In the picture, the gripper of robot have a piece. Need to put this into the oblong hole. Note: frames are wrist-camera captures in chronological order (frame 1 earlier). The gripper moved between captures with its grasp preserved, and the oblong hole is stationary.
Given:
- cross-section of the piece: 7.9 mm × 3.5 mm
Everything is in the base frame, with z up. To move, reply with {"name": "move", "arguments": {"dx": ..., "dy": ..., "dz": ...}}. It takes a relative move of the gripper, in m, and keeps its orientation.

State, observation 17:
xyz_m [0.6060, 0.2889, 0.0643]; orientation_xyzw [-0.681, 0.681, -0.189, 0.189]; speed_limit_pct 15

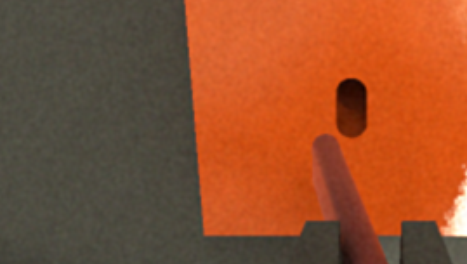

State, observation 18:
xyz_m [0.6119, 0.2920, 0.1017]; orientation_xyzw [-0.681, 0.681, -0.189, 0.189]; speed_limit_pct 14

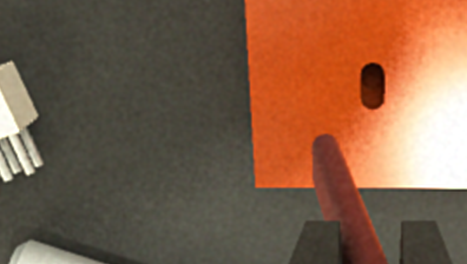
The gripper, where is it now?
[0.6119, 0.2920, 0.1017]
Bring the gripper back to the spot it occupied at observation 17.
{"name": "move", "arguments": {"dx": -0.0059, "dy": -0.0031, "dz": -0.0374}}
